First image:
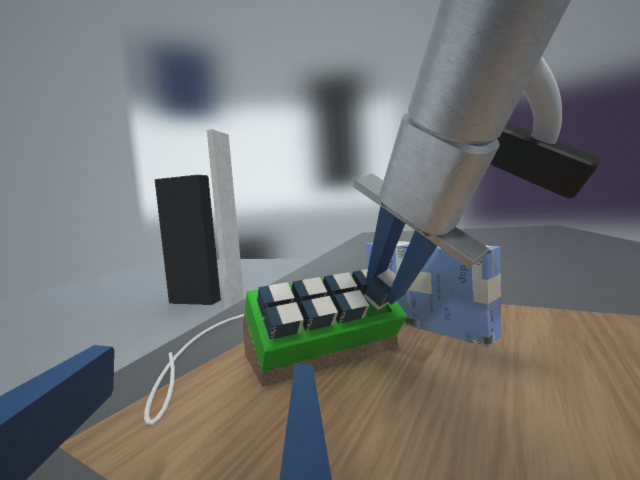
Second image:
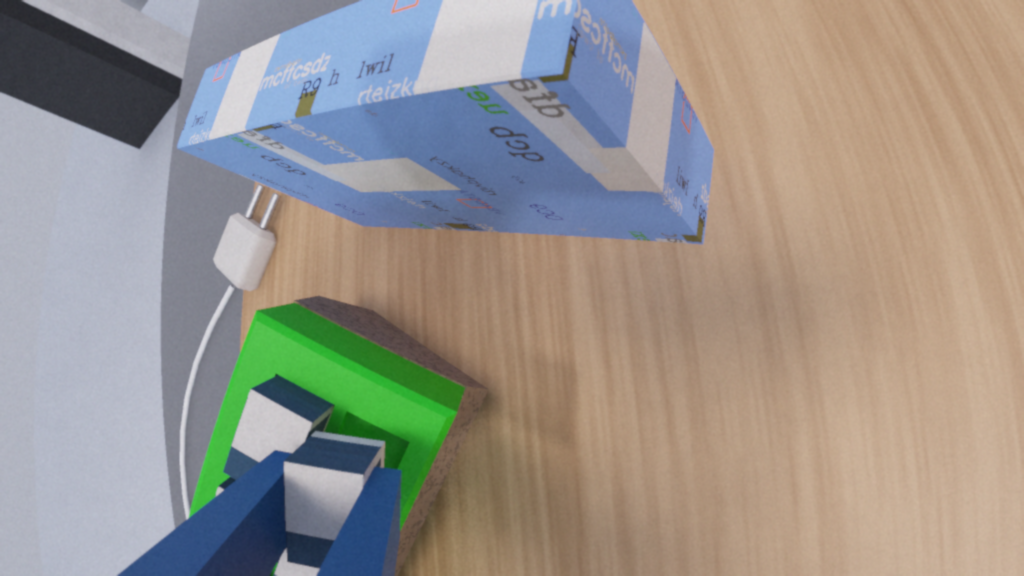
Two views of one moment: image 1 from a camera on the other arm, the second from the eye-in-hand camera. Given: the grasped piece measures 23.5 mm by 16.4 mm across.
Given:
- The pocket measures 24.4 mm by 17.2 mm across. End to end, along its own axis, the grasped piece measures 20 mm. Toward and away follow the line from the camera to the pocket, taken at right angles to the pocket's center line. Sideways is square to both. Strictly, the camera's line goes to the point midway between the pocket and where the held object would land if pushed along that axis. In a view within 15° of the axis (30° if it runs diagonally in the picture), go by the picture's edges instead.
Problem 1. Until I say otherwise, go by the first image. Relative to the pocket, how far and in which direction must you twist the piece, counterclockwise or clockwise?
Twist it 20° clockwise.

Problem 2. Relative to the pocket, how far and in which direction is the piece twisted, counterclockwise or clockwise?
It's twisted 20° counterclockwise.

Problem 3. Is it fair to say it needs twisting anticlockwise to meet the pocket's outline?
No
